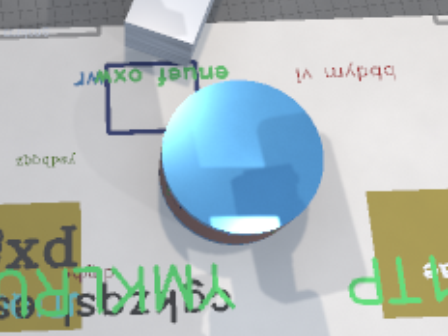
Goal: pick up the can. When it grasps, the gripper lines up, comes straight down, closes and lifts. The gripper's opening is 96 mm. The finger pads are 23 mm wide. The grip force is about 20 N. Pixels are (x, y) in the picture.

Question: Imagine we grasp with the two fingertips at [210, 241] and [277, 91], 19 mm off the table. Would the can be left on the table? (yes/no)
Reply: no
